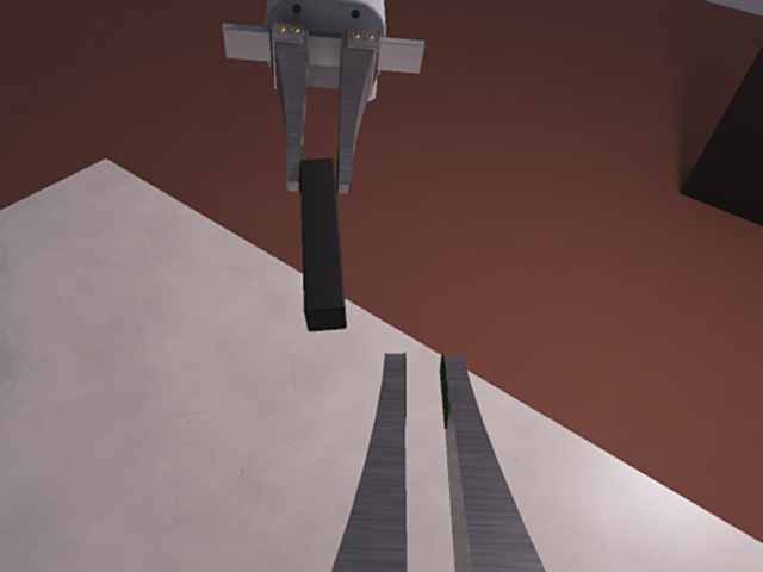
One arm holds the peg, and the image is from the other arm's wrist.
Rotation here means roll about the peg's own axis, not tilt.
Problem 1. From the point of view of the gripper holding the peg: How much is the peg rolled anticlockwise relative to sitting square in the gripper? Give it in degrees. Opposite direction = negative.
-6.4
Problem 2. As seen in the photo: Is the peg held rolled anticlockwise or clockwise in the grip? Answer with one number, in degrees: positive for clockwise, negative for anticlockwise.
-6.4
